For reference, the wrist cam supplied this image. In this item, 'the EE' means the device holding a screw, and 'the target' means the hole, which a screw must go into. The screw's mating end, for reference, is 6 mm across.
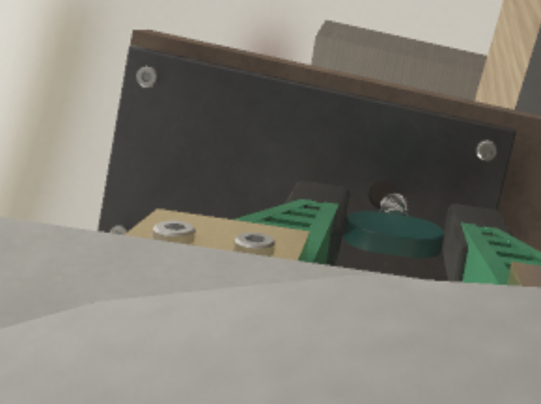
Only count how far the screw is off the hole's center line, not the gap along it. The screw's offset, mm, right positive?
2.4 mm
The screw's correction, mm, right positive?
-2.4 mm
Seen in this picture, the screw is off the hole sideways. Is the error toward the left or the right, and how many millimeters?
Toward the right, 2.4 mm
